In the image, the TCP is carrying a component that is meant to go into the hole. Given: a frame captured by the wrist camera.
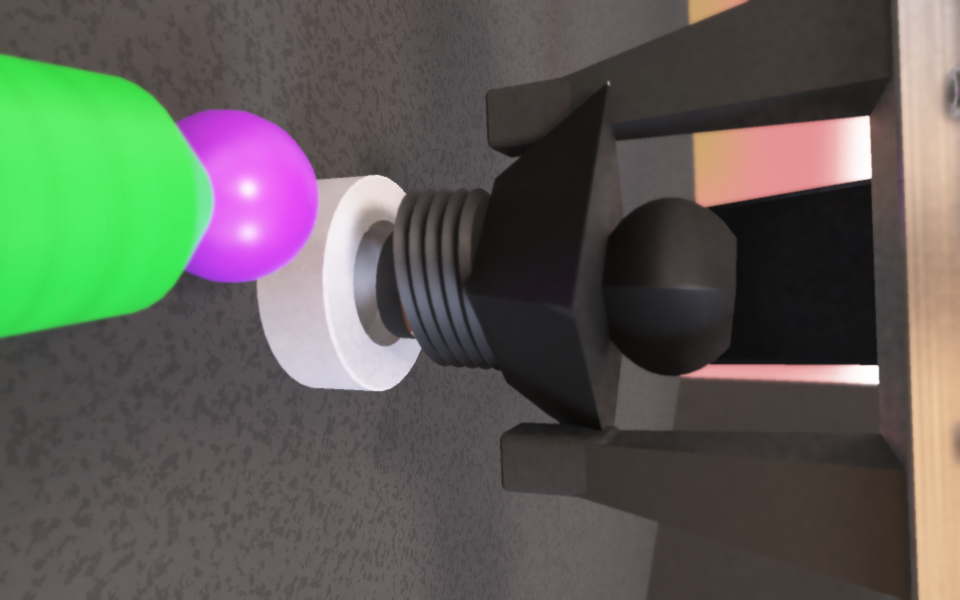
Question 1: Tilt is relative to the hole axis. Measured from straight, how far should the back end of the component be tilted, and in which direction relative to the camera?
3.1°, toward the camera
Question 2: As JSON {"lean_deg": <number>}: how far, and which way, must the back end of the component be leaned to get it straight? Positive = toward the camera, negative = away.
{"lean_deg": 3.1}
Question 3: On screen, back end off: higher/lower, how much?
Lower, 2.7°
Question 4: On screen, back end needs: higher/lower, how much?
Higher, 2.7°
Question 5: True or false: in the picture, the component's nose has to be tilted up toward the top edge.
False
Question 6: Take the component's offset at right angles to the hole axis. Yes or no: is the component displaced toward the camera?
Yes
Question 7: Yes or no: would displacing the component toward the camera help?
No
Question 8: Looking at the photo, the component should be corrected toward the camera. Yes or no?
No
